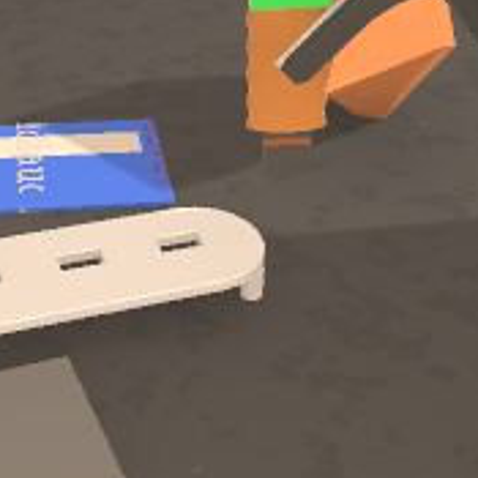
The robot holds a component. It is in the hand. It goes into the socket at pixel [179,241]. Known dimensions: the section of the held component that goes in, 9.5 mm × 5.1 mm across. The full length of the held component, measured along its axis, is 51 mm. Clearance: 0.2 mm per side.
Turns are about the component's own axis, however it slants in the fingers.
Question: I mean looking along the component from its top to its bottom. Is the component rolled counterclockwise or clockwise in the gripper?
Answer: clockwise

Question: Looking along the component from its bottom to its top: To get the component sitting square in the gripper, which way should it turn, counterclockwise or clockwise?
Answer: clockwise

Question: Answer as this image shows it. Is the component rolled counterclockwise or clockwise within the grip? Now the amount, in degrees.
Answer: 20 degrees clockwise
